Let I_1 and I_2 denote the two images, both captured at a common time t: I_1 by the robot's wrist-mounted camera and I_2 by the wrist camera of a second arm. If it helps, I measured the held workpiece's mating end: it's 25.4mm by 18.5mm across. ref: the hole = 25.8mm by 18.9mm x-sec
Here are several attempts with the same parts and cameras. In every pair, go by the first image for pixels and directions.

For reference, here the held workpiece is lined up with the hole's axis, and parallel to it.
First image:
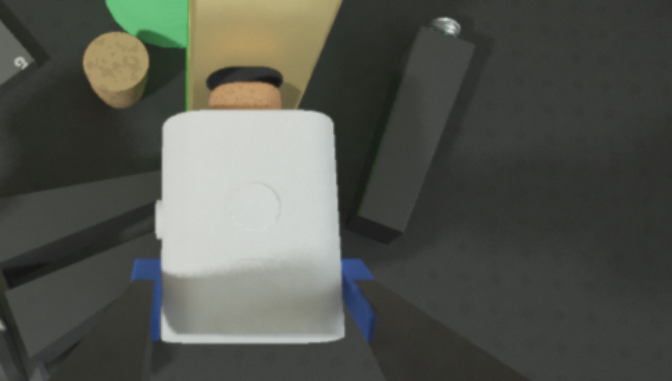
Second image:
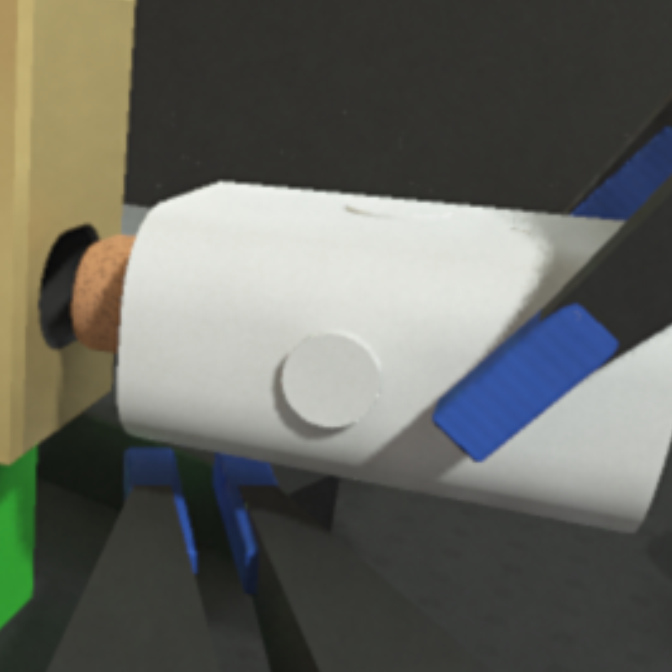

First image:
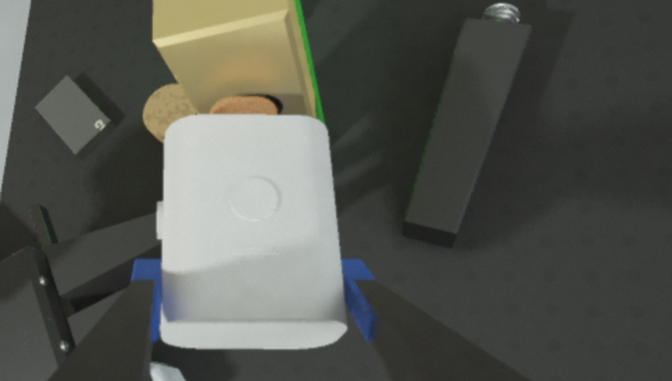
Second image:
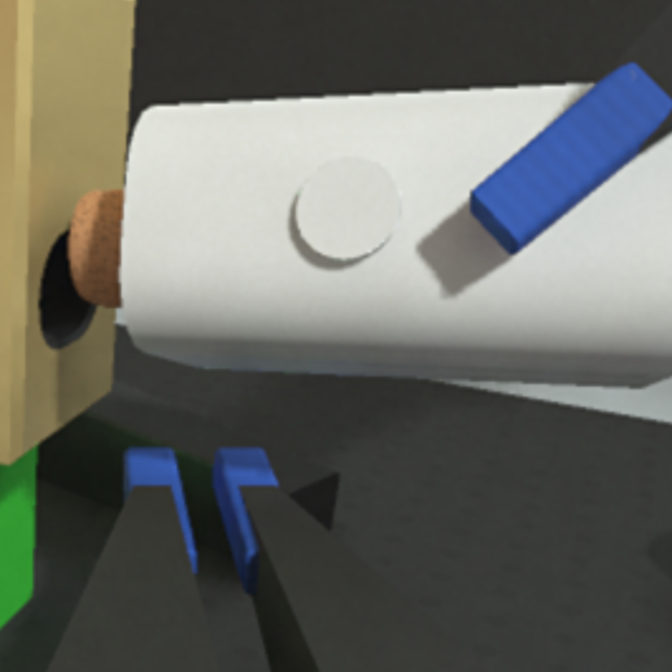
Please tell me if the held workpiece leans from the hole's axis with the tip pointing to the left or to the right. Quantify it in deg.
0°
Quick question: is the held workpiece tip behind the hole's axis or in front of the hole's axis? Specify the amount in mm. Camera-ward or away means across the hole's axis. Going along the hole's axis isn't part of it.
in front, 6.6 mm
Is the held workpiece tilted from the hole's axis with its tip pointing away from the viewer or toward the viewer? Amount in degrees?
away, 6°
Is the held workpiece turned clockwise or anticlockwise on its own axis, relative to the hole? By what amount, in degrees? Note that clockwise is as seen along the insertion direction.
clockwise, 19°
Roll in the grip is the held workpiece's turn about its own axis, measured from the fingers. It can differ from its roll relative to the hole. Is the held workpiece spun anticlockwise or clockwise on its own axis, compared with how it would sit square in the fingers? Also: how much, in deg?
0°
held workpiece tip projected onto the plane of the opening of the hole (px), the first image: (242, 101)
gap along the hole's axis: 4.3 mm

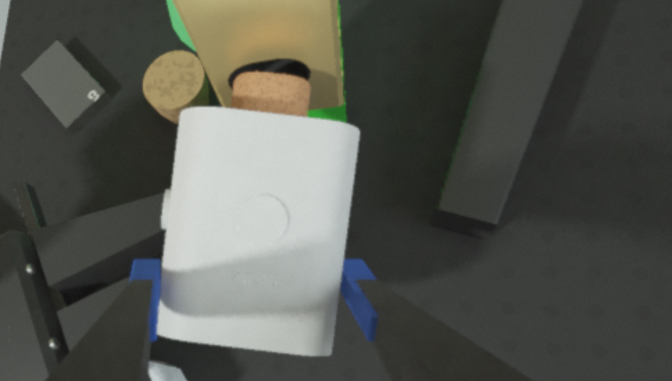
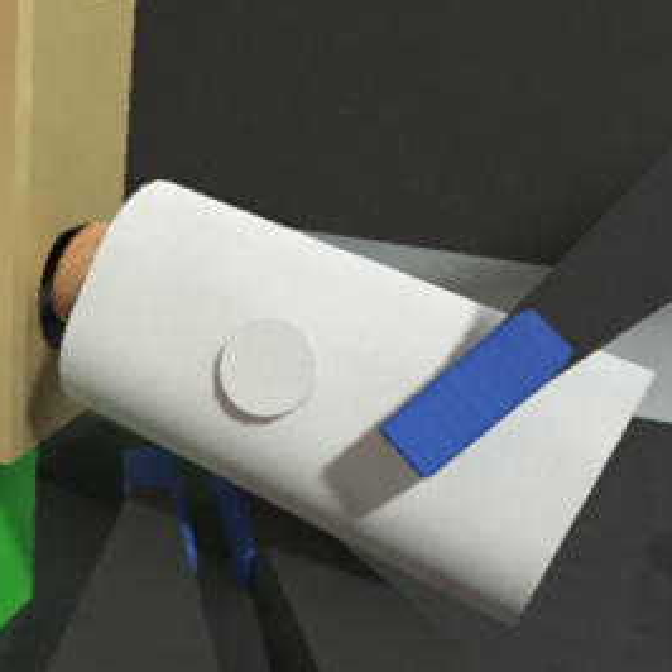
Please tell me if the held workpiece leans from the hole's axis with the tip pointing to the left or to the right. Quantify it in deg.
right, 9°
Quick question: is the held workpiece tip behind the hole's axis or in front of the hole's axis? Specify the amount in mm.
in front, 2.2 mm
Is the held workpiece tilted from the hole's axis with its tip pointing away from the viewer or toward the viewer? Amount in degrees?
toward, 14°
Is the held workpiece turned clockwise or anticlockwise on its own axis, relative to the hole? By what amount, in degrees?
clockwise, 18°
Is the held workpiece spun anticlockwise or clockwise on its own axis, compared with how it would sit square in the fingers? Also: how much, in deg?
anticlockwise, 1°
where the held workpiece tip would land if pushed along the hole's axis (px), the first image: (272, 74)
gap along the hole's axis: 2.9 mm

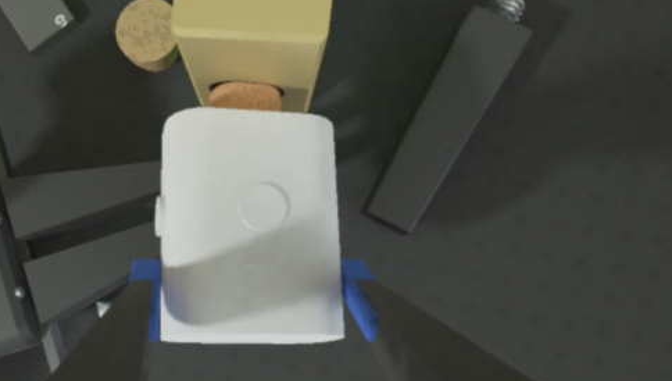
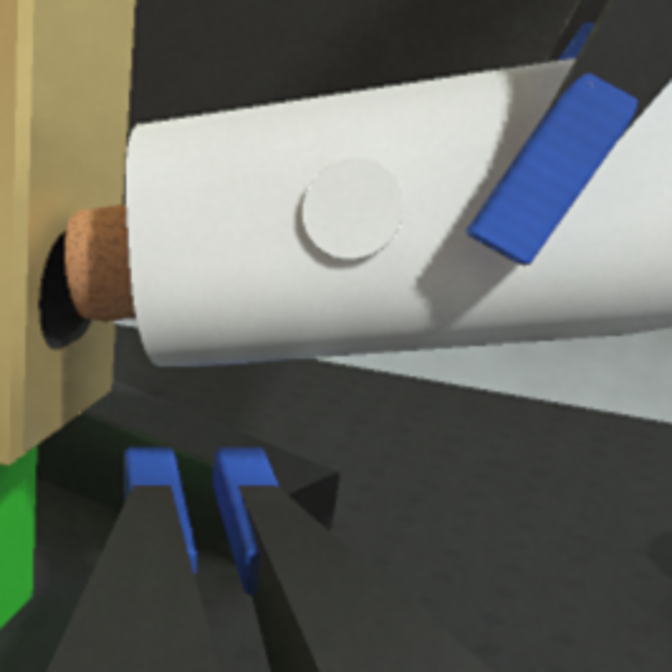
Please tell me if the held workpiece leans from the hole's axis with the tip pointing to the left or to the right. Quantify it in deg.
left, 7°
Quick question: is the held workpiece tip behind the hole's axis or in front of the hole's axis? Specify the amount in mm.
in front, 3.7 mm
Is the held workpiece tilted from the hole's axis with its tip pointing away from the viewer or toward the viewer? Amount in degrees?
away, 12°
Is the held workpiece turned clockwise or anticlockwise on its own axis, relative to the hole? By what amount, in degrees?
clockwise, 15°
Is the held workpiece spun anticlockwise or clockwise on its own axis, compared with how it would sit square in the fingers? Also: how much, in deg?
clockwise, 8°
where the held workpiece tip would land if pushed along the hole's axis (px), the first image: (245, 87)
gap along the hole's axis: 2.8 mm
